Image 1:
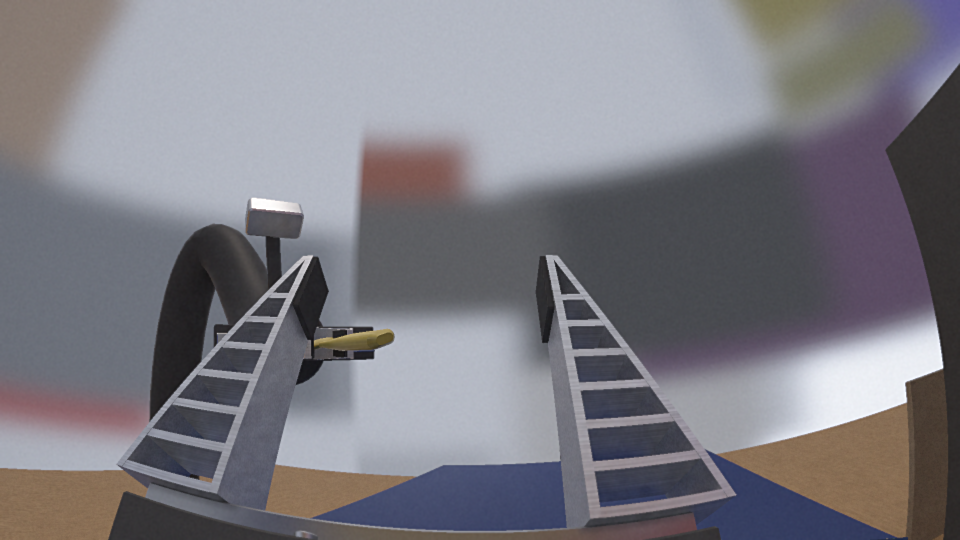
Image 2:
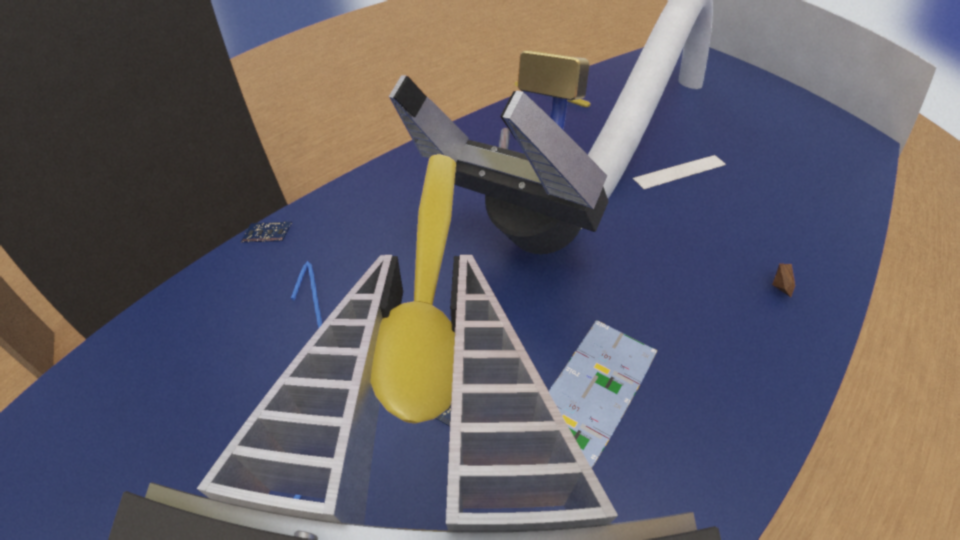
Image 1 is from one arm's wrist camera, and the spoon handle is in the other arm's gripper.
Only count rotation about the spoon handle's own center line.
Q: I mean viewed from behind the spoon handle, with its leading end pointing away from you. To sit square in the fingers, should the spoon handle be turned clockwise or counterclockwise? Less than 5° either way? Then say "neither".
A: counterclockwise
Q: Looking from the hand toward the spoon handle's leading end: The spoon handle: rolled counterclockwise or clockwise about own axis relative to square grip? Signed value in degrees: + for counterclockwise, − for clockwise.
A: -18
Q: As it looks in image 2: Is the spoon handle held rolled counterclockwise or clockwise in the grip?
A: clockwise
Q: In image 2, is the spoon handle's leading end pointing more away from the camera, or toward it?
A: away
